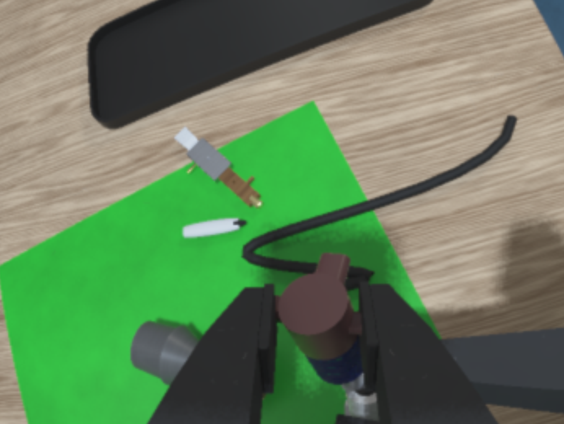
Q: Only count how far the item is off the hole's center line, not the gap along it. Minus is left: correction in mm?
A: 3 mm

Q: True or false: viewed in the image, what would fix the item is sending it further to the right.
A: True

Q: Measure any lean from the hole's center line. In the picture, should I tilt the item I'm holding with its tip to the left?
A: Yes

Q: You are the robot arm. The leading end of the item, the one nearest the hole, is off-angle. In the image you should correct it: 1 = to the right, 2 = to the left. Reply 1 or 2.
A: 2

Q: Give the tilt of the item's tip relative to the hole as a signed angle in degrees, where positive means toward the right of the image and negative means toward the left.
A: +7°

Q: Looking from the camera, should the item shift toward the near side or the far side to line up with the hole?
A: Near side

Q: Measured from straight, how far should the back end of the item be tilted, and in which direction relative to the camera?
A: 2°, away from the camera

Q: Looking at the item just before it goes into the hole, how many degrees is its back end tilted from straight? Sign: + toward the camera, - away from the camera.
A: +2°
